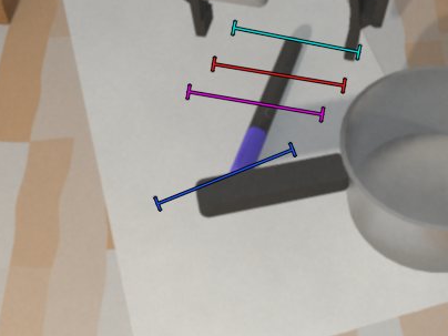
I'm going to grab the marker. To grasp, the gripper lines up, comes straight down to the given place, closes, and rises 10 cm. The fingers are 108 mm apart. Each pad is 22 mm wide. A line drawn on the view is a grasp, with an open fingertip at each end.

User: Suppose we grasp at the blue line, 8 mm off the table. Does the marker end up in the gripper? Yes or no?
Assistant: No
